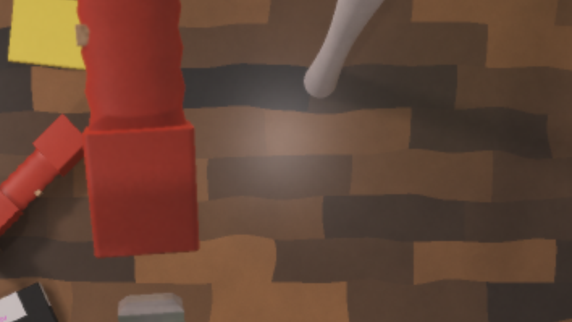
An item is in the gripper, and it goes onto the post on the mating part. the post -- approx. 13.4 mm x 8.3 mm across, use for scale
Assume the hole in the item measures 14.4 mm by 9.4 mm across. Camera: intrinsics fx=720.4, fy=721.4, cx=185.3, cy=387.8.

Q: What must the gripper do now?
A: It's lined up and straight, so push it straight on.

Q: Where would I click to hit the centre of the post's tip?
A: (149, 297)

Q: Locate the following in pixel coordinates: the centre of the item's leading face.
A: (146, 245)

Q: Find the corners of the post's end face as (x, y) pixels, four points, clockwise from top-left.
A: (127, 295), (172, 292), (173, 299), (127, 302)

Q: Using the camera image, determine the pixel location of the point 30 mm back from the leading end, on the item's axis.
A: (134, 81)

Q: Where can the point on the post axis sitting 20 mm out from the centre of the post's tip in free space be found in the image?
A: (142, 198)

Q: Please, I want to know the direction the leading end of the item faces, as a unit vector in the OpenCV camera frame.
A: [0.05, 0.90, 0.43]

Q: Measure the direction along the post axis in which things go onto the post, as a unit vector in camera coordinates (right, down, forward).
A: [0.05, 0.90, 0.43]

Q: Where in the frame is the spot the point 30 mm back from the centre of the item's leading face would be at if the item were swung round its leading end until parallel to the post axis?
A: (134, 81)

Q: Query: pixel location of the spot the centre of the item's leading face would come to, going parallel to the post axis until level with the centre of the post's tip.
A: (150, 297)

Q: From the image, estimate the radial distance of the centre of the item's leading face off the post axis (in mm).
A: 0.2 mm
